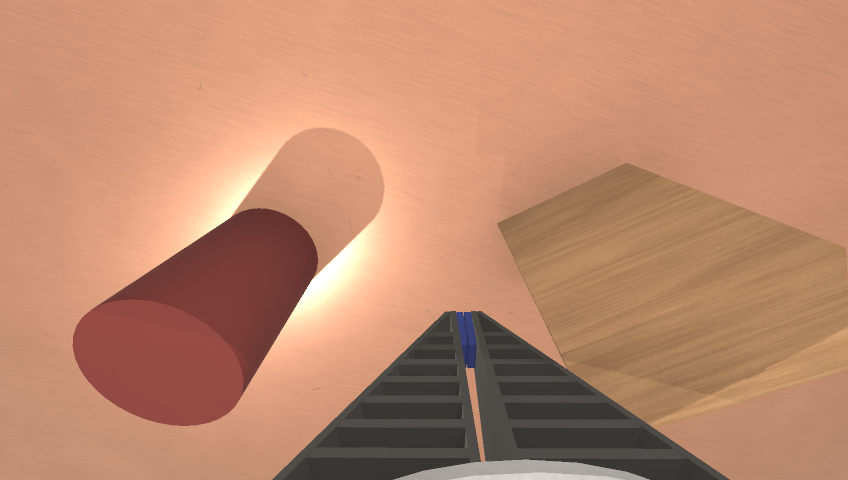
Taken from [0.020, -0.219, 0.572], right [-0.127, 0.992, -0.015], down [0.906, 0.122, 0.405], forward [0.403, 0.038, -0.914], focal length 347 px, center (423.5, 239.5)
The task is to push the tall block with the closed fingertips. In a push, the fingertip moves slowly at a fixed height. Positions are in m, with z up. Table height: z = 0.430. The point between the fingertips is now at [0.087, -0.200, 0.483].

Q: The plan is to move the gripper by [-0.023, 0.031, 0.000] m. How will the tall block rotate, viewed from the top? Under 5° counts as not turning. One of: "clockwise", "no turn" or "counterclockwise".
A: clockwise

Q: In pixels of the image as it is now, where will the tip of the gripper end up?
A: [582, 271]

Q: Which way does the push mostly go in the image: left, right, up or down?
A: right

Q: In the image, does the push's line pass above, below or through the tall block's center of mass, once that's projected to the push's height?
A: Above it

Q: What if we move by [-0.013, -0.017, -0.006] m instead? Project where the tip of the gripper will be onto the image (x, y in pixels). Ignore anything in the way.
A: [415, 271]

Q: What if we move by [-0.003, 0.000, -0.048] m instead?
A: [454, 249]

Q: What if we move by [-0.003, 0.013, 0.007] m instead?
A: [510, 333]

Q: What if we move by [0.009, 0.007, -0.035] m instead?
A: [468, 290]

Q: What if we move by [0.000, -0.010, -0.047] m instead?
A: [430, 254]

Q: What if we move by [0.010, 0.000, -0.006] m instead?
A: [456, 337]

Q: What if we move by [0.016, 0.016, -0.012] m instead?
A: [494, 343]
